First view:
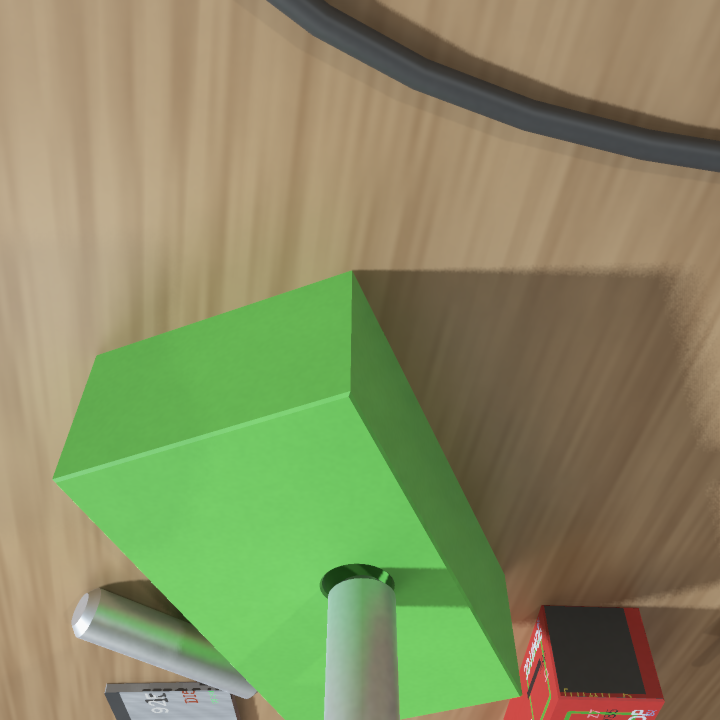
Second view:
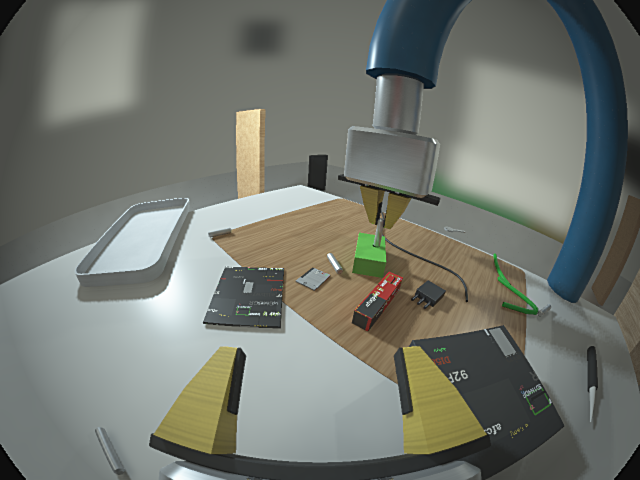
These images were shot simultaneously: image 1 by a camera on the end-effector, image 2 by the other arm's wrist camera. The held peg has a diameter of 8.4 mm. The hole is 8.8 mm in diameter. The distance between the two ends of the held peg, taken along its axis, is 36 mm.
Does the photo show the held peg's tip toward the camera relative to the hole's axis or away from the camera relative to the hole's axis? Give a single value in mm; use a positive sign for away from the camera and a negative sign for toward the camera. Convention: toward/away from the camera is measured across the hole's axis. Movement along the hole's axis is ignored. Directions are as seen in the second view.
-0.4
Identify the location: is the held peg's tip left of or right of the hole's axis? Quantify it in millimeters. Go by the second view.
0.5 mm right
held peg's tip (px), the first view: (361, 588)
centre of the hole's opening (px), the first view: (357, 586)
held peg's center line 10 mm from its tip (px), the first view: (361, 661)
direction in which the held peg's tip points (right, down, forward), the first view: [0.00, -0.66, 0.76]
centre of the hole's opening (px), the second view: (376, 245)
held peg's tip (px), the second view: (376, 245)
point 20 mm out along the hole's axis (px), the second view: (379, 231)
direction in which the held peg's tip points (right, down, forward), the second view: [-0.07, 0.88, 0.46]
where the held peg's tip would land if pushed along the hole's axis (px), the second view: (376, 246)
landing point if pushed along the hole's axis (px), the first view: (361, 587)
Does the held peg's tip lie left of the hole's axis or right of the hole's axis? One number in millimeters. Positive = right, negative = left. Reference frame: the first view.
0.6
